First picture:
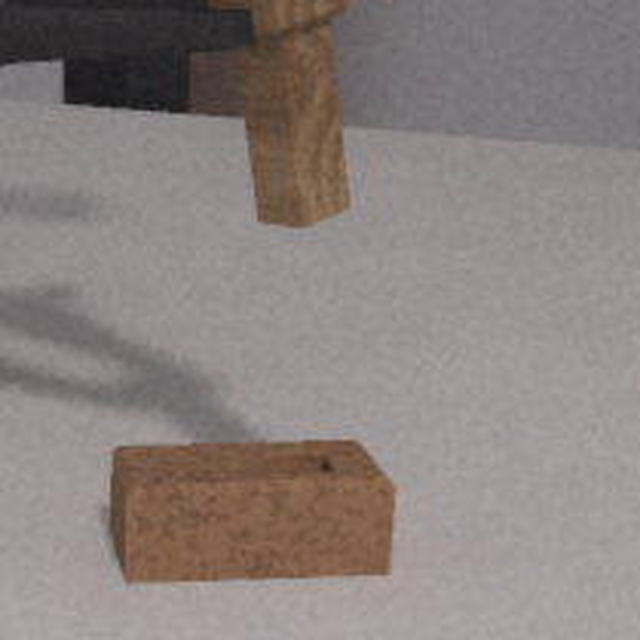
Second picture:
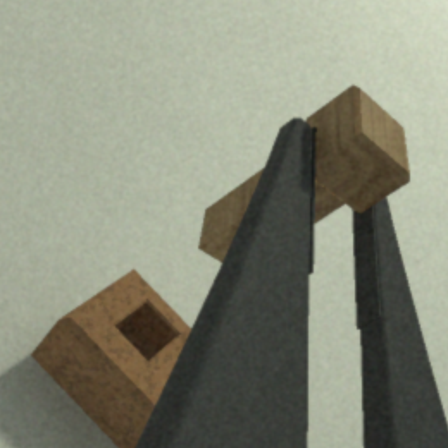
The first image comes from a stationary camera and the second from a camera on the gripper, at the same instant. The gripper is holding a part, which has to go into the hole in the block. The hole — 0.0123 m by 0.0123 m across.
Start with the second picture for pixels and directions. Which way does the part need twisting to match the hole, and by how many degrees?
Clockwise, 32.5°
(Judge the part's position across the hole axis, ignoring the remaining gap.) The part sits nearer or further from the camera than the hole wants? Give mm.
Nearer, 6.2 mm.
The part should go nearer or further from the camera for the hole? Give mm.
Further, 6.2 mm.
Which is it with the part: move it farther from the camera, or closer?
Move it farther from the camera, 6.2 mm.
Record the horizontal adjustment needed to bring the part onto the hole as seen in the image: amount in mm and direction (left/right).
1.2 mm right
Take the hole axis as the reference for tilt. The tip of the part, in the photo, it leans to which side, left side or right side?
left
